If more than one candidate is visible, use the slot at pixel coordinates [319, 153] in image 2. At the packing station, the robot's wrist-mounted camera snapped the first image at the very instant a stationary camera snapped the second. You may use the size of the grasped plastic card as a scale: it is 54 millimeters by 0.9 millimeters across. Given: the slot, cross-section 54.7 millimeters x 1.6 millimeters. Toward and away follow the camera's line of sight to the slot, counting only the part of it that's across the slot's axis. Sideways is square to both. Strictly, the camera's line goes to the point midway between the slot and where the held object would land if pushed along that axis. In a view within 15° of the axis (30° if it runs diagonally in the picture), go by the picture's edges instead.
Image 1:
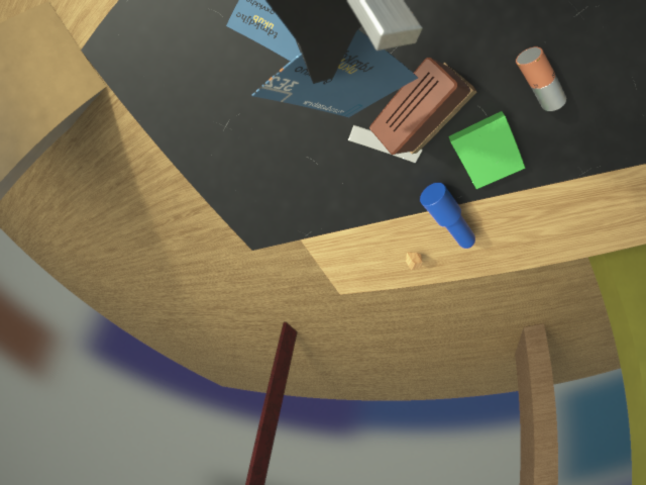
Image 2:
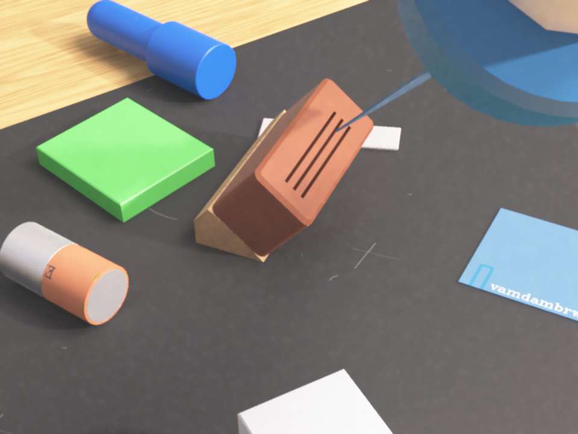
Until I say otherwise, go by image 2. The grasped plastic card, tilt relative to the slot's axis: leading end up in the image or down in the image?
Up
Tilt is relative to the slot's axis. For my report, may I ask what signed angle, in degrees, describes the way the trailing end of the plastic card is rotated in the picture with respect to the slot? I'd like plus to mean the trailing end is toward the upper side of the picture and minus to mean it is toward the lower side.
-2°
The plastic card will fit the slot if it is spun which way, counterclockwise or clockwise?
counterclockwise
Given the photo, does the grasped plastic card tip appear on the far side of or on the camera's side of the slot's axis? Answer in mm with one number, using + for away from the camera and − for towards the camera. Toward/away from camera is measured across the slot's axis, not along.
-1.7
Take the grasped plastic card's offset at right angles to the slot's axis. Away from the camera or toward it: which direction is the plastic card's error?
Toward the camera.
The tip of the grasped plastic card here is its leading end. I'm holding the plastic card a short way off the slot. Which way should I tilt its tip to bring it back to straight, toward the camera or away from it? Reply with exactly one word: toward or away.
toward
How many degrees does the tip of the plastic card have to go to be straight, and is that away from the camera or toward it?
11°, toward the camera
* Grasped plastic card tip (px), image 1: [382, 97]
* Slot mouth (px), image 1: [411, 102]
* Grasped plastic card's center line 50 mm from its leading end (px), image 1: [340, 78]
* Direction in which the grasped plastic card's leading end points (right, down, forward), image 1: [0.57, -0.19, 0.80]
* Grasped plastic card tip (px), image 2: [380, 105]
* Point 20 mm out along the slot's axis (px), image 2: [347, 131]
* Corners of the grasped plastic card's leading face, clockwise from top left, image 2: [337, 129], [420, 81], [421, 83], [338, 131]
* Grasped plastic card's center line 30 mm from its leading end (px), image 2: [423, 76]
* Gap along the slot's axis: 43.5 mm
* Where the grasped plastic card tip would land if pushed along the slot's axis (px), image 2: [317, 154]
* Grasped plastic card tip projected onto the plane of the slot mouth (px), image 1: [412, 101]
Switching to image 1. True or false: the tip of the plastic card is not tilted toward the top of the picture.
True
